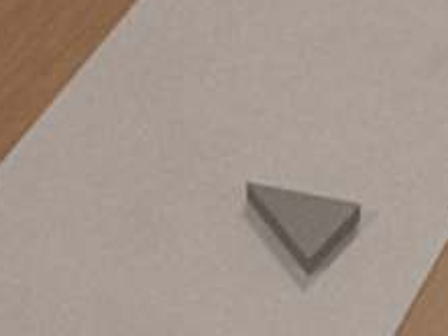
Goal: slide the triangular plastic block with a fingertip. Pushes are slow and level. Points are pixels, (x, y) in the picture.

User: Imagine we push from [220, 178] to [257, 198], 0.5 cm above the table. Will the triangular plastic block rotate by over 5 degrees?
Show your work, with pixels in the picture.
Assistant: In the picture, it goes mostly right.
The center of mass is at [304, 223].
The push's line passes through the center of mass.
Pushing right, through the center of mass, slides it with almost no turn.
Answer: No.
